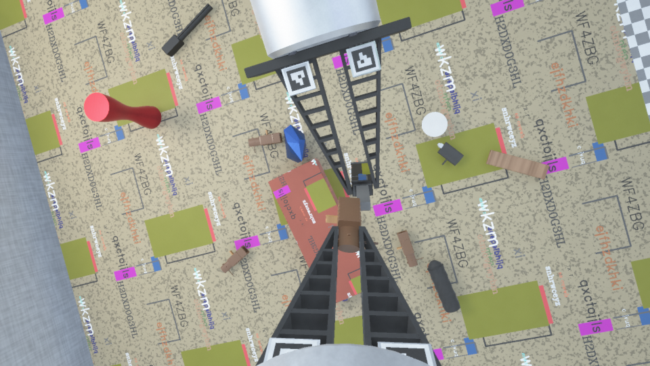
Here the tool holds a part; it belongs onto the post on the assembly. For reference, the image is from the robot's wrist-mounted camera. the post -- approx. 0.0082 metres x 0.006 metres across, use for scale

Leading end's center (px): (348, 204)
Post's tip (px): (363, 207)
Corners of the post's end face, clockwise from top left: (358, 205), (368, 204), (369, 209), (359, 210)
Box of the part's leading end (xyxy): [337, 196, 360, 213]
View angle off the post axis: 29°
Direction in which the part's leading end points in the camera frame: [0.07, -0.40, 0.91]
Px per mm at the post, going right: 1.6
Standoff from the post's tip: 1.3 mm
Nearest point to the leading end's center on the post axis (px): (364, 208)
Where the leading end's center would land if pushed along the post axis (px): (348, 203)
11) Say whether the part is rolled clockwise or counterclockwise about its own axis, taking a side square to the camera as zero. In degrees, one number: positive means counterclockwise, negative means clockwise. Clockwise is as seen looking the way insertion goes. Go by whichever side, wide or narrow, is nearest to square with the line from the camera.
-4
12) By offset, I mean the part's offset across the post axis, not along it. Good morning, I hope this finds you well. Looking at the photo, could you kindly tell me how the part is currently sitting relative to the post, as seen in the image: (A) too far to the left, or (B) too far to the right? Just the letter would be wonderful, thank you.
A
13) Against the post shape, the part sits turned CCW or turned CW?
CW
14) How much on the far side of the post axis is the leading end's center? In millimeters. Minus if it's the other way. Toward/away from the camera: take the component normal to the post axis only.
-2.9
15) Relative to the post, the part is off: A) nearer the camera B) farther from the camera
A
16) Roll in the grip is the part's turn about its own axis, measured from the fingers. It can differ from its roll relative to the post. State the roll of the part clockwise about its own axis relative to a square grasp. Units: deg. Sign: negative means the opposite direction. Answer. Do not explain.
4
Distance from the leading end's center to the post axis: 9.7 mm
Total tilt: 0°
